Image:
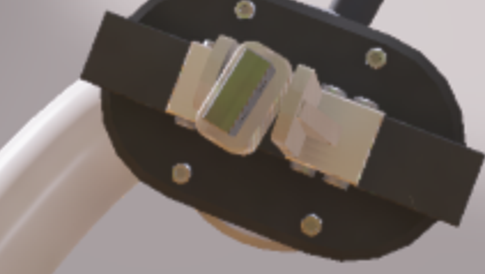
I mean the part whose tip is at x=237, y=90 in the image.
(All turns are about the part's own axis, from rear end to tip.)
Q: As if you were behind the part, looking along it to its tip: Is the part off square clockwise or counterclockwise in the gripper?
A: Counterclockwise
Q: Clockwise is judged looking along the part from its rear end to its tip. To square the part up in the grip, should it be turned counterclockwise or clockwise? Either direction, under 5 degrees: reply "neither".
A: Clockwise
